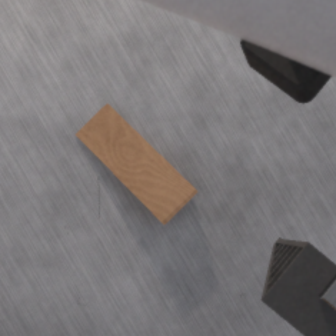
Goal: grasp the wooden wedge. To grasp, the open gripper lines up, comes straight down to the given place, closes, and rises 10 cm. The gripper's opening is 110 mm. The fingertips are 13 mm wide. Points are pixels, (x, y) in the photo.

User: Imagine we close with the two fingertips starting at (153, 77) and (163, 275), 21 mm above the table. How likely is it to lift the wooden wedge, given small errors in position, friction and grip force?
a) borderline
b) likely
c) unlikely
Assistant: a
